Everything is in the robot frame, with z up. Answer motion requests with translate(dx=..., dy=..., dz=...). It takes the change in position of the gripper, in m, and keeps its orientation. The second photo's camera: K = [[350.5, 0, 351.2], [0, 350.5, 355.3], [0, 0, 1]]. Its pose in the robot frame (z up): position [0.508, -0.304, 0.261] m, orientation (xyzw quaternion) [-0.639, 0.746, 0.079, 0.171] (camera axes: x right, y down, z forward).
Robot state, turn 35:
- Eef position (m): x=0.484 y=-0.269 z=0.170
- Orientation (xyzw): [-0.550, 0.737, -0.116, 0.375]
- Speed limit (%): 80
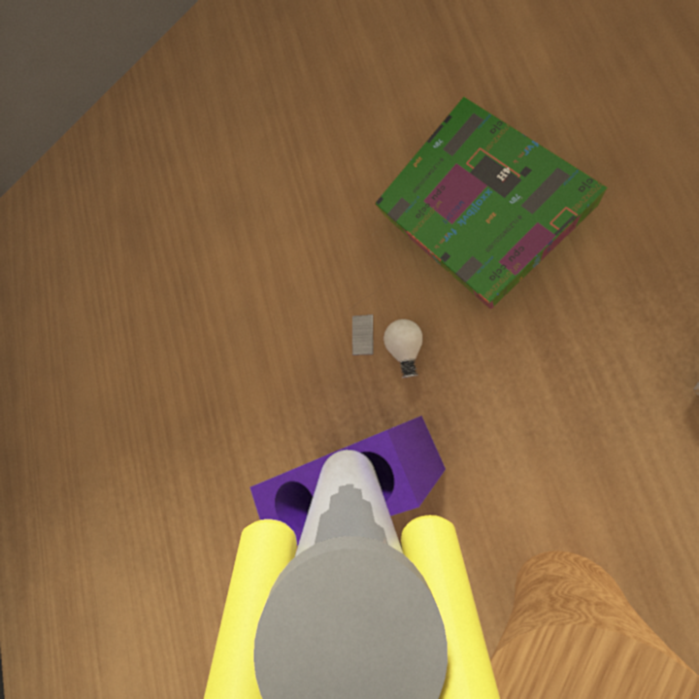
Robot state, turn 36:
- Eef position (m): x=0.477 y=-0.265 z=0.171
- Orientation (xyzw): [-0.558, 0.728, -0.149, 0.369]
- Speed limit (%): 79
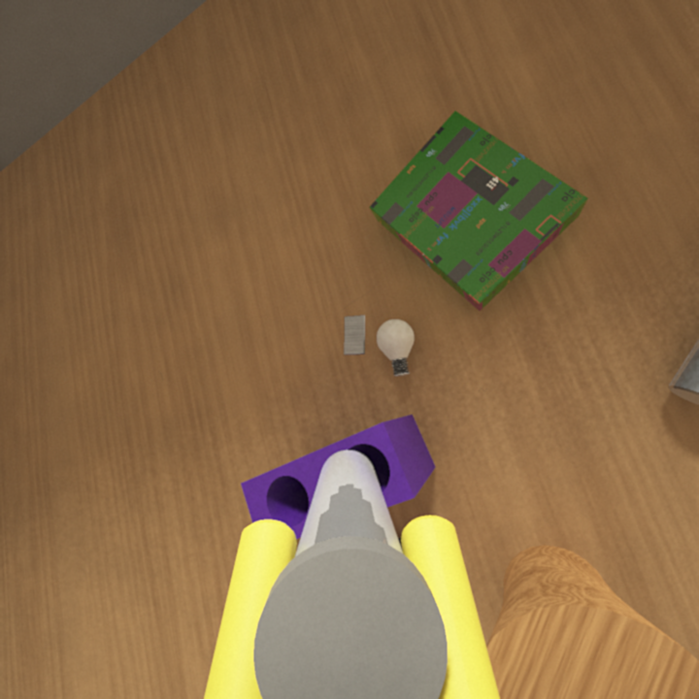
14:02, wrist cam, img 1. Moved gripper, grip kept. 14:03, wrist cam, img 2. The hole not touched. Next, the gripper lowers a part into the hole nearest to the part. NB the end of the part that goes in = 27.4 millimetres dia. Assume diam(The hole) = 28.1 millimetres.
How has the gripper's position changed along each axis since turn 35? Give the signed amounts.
x=-0.007 y=0.004 z=0.001
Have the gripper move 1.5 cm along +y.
translate(dx=0.000, dy=0.015, dz=0.000)
